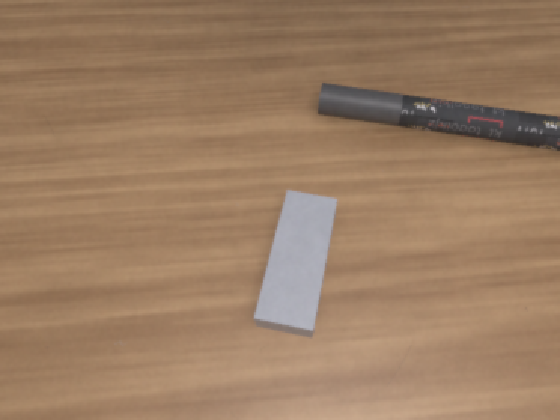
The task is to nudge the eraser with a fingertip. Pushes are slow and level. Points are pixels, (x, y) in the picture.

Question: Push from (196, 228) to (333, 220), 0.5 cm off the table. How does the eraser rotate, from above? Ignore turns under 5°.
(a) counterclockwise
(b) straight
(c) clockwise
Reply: c
